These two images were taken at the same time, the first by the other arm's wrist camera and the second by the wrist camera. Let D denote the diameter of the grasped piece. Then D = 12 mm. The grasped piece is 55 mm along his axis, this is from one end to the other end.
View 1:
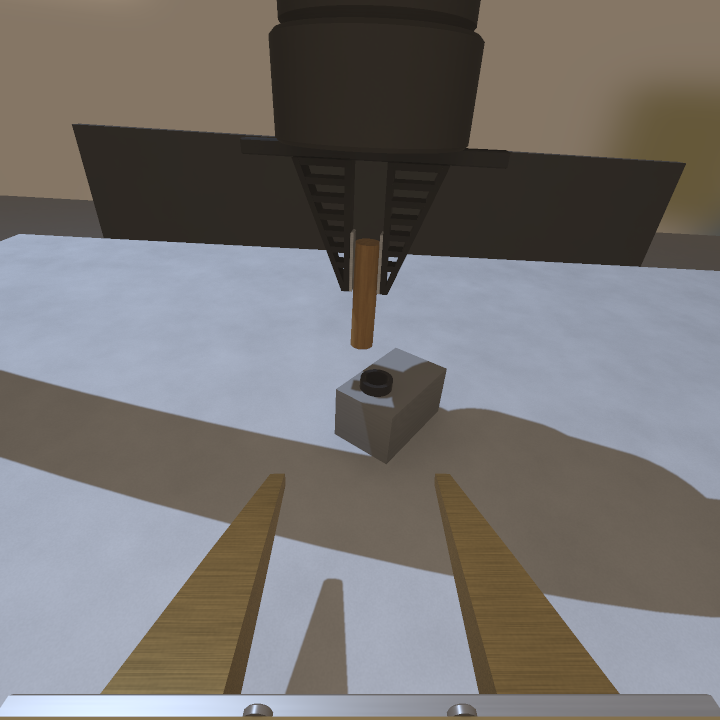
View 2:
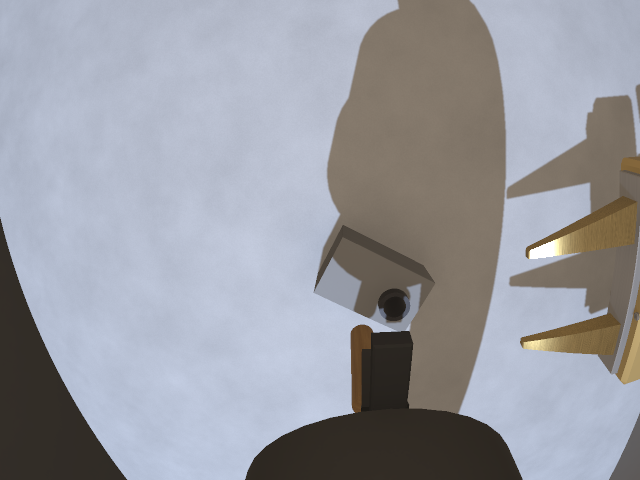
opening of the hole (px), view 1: (376,378)
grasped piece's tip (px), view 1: (361,344)
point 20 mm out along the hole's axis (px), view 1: (379,344)
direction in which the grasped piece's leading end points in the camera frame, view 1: [-0.06, 0.84, 0.53]
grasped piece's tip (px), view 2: (361,334)
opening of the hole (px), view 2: (394,307)
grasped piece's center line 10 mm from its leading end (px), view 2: (362,344)
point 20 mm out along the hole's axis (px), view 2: (400,325)
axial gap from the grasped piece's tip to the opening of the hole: 8.7 mm
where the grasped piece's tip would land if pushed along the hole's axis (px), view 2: (361,326)
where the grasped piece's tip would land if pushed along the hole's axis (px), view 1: (360,357)
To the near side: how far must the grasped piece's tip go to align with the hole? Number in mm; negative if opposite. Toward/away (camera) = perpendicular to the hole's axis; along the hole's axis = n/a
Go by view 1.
18.6
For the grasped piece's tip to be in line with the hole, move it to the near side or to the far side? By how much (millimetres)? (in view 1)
18.6 mm to the near side
